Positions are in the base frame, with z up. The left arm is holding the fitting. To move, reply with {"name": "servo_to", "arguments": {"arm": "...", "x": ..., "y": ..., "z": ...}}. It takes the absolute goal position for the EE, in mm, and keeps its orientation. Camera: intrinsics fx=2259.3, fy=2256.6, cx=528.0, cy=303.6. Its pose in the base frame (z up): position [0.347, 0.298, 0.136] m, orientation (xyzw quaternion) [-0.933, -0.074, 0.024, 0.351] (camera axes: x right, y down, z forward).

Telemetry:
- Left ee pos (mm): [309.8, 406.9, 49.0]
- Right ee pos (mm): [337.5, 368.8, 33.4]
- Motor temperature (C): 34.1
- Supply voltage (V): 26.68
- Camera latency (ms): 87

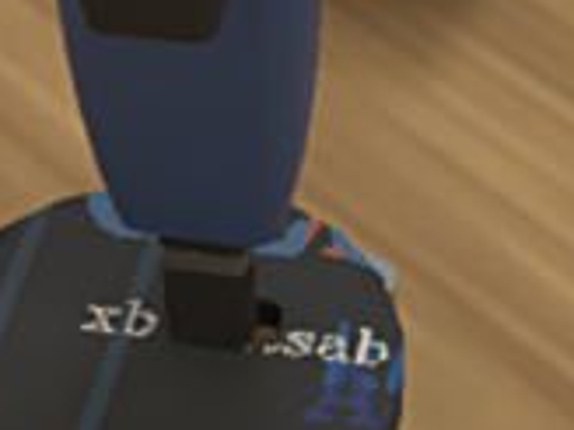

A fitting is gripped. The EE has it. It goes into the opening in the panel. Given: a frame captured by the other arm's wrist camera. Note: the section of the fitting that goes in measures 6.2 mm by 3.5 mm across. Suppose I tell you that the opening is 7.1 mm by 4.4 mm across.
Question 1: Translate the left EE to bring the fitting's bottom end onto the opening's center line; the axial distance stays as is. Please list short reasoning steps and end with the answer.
Now at [309.8, 406.9, 49.0]
Move by [0.8, 1.8, 0.0]
x: 309.8 + 0.8 = 310.6
y: 406.9 + 1.8 = 408.7
z: 49.0 + 0.0 = 49.0
Answer: {"name": "servo_to", "arguments": {"arm": "left", "x": 310.6, "y": 408.7, "z": 49.0}}
